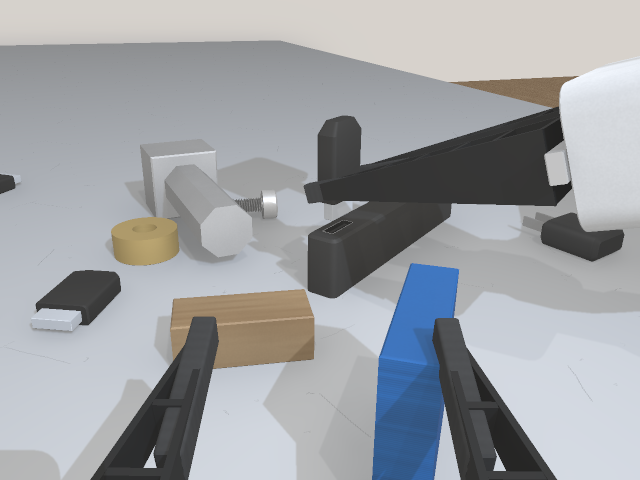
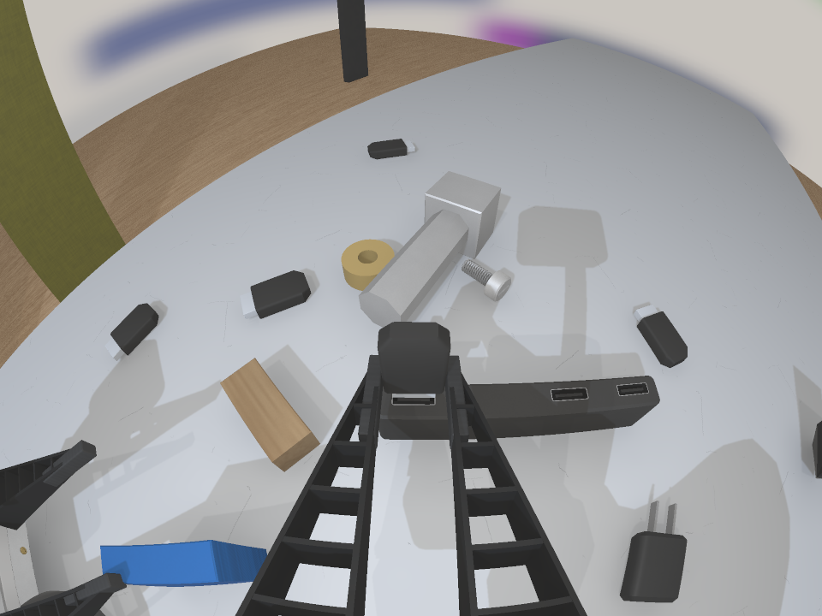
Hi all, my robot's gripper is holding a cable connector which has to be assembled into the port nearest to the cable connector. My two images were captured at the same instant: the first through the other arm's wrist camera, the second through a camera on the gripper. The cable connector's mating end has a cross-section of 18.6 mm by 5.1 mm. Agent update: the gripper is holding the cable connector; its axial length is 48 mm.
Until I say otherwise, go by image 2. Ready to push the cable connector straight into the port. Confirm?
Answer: Yes. It's lined up and straight, so push it straight in.
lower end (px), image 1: x=338, y=214
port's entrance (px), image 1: x=338, y=226
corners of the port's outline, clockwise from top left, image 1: x=322, y=231, x=343, y=220, x=352, y=222, x=332, y=233
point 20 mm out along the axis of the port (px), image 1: x=338, y=188
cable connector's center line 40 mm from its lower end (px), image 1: x=340, y=135
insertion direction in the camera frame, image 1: [-0.01, 0.92, 0.38]
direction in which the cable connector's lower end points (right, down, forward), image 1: [-0.01, 0.92, 0.39]
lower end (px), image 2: x=414, y=392
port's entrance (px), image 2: x=413, y=398
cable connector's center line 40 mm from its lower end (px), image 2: x=414, y=343
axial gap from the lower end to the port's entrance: 6 mm
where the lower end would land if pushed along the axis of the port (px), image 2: x=414, y=398
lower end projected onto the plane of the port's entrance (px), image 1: x=338, y=226
